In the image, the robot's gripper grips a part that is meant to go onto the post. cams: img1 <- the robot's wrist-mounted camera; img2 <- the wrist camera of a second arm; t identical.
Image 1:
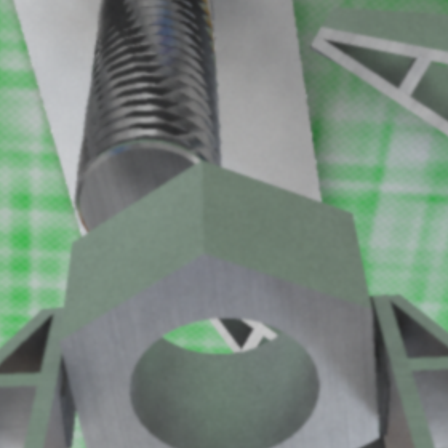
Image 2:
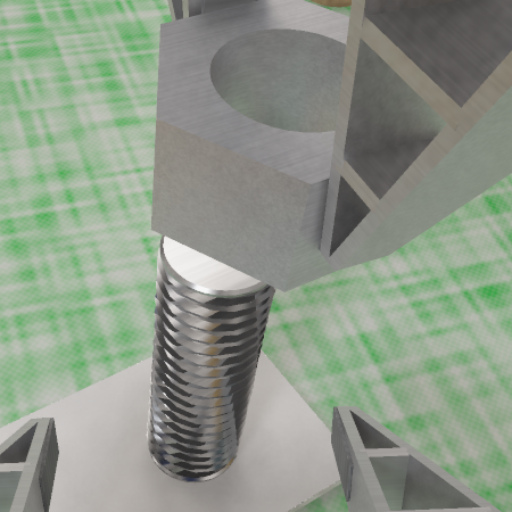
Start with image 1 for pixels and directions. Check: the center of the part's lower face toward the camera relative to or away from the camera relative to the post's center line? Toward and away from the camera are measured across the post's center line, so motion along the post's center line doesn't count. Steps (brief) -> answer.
Image 1: leading end at [220, 289], post at [148, 205]
Image 2: leading end at [274, 188], post at [221, 246]
Let g be the gap along the axis, d the offset away from image 1's camera, and s the offset to the right in image 1
s ≈ 10.7 mm
In image 1 it looks 11.4 mm out along the axis: 0.58 g + 0.82 d - 0.04 s = 11.4
In image 2 it looks 10.4 mm out along the axis: 0.7 g - 0.35 d - 0.62 s = 10.4
Solving: g = 23.3 mm, d = -2.1 mm
Answer: toward

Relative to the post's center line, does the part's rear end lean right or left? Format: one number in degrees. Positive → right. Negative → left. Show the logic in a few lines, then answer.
Leading end at [220, 289]
20 mm back along its center line: [224, 389]
If it were straight, that would be at [224, 389]
The difference has a component of 0.0 px left
At about 7.84 px/mm, that's 0.0 / 7.84 = 0.0 mm
Its rear end leans asin(0.0 / 20) = 0° that way
Answer: 0

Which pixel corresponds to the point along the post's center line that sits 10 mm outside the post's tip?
[147, 243]

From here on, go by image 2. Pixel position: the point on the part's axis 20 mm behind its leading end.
[296, 79]

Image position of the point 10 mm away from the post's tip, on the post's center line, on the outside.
[226, 207]

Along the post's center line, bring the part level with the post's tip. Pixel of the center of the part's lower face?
[254, 285]

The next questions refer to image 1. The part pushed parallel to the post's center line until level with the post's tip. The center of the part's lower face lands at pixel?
[216, 195]
